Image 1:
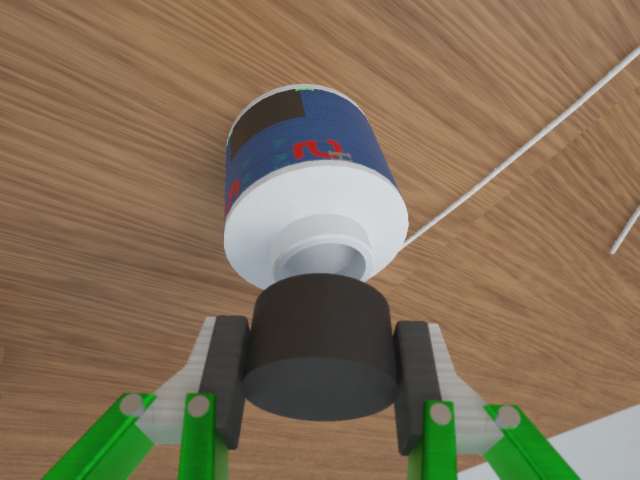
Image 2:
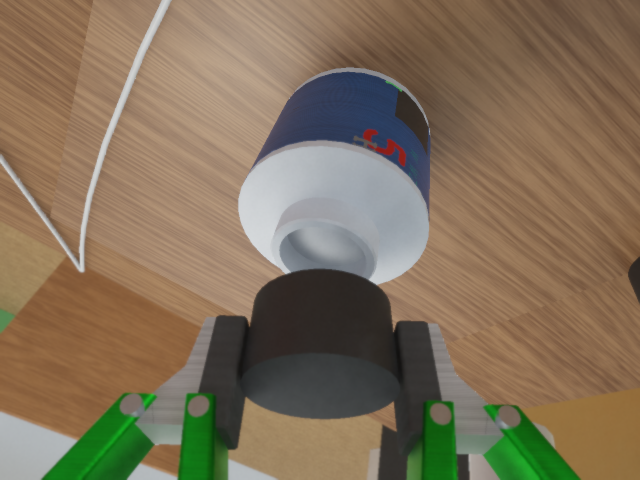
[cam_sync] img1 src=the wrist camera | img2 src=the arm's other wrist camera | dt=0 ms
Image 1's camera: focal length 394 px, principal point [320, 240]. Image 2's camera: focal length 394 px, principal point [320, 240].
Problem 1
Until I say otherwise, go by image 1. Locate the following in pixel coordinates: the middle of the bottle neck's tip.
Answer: [324, 272]
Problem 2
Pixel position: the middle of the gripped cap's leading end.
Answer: [321, 314]
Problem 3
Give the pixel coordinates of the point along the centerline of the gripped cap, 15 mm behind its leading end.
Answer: [320, 361]
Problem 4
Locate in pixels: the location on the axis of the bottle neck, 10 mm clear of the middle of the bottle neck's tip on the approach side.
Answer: [328, 297]
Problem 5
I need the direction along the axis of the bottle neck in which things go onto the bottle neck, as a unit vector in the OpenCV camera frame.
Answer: [-0.14, -0.72, 0.68]
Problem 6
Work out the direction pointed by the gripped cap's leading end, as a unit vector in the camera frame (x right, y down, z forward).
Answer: [0.03, -0.73, 0.69]
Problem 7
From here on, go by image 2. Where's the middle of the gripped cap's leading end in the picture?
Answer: [322, 311]
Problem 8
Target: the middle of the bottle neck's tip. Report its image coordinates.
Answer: [322, 259]
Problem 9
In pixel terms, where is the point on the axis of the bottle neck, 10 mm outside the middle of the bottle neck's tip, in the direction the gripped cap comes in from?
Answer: [315, 283]
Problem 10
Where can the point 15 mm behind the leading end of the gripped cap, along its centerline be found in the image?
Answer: [320, 358]
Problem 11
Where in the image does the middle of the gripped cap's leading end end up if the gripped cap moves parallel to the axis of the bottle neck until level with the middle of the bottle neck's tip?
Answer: [332, 265]
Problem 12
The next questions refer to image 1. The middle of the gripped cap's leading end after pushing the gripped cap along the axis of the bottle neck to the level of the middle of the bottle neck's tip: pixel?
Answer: [314, 268]
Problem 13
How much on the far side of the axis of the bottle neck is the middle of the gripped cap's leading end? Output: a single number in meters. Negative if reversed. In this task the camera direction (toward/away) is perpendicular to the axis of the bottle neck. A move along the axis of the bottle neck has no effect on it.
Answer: -0.0028
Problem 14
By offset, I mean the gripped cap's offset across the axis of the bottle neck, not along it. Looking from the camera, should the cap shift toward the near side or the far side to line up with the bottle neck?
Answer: Far side
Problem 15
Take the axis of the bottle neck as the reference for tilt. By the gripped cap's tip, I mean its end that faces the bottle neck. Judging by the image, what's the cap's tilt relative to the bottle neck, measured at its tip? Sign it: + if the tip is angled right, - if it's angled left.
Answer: 10°
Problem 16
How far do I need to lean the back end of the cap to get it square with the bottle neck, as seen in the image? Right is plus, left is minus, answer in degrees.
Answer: 10°
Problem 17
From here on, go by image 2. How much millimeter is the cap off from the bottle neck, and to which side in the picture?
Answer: 3.7 mm to the right
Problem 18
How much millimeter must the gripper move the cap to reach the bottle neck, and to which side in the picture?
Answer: 3.7 mm to the left
